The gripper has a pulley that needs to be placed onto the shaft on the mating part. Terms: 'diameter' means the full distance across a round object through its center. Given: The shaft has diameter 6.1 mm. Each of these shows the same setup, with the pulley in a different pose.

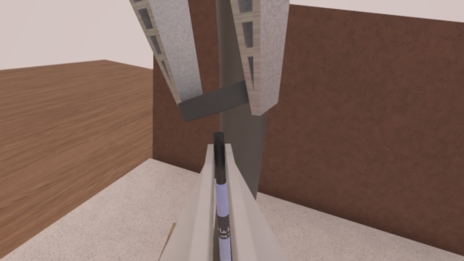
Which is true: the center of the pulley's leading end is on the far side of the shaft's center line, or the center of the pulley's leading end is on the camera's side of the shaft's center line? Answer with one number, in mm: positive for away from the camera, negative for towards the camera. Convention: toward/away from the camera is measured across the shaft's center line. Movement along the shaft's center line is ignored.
-3.6
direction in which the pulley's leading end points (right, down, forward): [0.32, 0.94, 0.14]

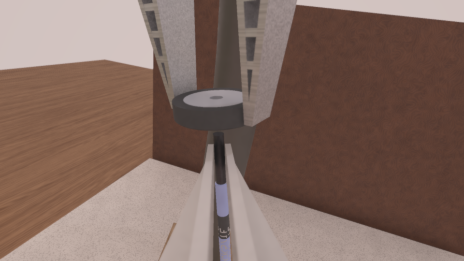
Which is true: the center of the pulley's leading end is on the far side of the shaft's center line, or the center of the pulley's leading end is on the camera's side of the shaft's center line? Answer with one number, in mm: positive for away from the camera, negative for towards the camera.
0.0
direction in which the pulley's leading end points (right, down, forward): [0.03, 0.93, 0.38]

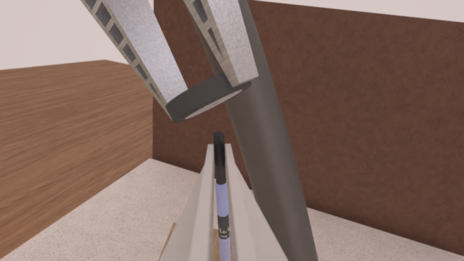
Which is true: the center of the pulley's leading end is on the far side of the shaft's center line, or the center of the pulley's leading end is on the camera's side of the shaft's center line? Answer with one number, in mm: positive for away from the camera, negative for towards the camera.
-0.3
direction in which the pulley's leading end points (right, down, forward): [0.45, 0.89, 0.06]

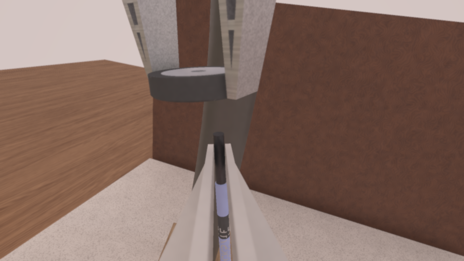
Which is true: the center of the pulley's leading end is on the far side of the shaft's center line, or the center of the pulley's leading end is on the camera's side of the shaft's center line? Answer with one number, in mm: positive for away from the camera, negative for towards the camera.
-8.6
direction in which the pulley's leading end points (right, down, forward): [0.04, 0.94, 0.33]

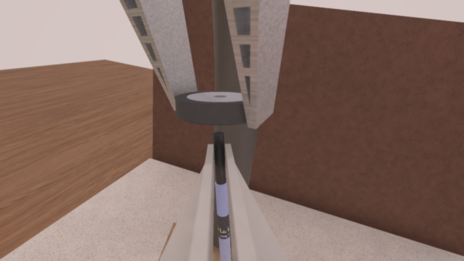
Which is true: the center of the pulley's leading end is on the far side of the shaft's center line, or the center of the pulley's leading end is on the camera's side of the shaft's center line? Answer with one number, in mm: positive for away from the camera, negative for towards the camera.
-1.3
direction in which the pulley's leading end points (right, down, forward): [-0.01, 0.96, 0.28]
